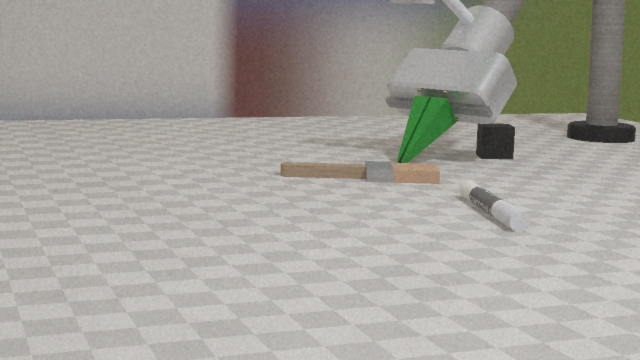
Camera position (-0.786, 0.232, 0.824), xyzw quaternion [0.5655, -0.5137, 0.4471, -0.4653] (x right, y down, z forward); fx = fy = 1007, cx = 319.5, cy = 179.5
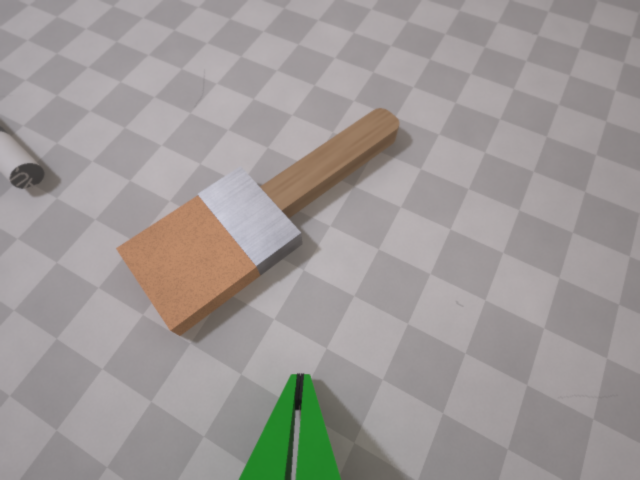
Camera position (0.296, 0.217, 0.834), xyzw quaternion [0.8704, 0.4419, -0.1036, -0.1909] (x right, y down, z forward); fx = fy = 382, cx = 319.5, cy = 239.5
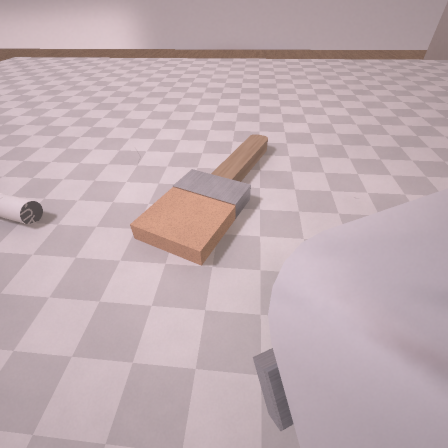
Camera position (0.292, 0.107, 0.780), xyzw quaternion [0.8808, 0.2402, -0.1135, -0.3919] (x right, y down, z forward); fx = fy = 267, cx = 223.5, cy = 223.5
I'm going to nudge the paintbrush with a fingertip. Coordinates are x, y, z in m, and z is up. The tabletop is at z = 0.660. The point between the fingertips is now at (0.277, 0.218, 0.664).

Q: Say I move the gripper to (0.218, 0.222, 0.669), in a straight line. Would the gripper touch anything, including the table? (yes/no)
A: yes

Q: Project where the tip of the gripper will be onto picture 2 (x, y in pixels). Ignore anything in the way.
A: (234, 263)

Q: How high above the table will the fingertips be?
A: 0.009 m
